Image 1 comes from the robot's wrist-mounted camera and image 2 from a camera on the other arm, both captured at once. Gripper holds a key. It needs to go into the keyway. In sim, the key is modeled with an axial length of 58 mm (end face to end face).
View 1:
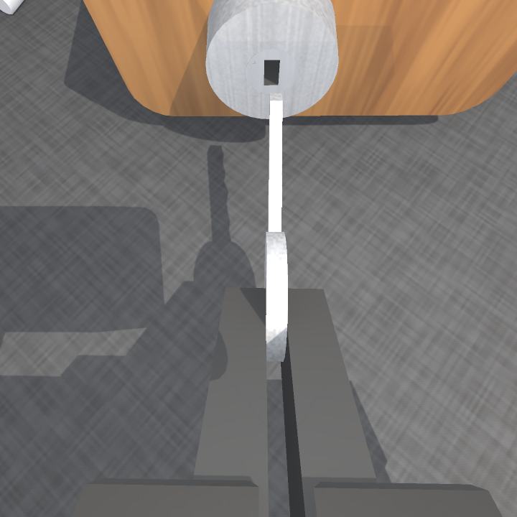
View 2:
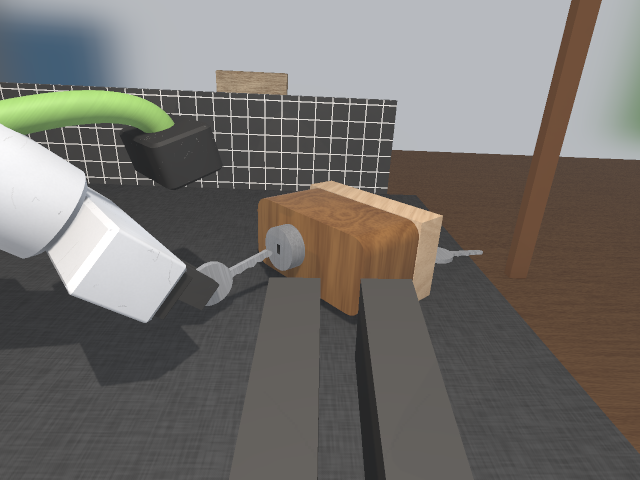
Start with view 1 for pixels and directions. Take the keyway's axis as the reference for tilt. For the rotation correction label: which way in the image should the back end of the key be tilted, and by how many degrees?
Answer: Right, 2°
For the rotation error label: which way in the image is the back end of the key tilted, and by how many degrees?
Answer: Left, 2°
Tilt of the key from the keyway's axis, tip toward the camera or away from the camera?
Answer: Toward
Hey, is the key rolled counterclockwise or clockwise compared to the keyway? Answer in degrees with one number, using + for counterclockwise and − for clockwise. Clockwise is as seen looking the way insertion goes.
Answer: 0
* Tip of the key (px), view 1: x=275, y=95
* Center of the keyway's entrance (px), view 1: x=271, y=73
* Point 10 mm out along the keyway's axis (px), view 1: x=272, y=108
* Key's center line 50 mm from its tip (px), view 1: x=273, y=319
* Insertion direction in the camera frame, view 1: [0.00, -0.96, 0.28]
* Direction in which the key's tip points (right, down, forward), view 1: [0.01, -1.00, 0.07]
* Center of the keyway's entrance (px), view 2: x=278, y=249
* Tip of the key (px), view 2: x=271, y=251
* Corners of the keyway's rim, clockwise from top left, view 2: x=276, y=243, x=279, y=245, x=279, y=254, x=276, y=252
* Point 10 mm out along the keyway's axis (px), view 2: x=265, y=252
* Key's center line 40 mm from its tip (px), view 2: x=217, y=280
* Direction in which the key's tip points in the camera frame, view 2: [0.75, -0.41, 0.52]
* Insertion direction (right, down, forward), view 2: [0.75, -0.23, 0.63]
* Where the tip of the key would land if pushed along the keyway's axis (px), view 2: x=279, y=249
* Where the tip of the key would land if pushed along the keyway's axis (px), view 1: x=275, y=73
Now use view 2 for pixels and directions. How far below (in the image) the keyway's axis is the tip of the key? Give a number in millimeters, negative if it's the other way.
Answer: 0.5
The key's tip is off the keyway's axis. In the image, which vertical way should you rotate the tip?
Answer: Down
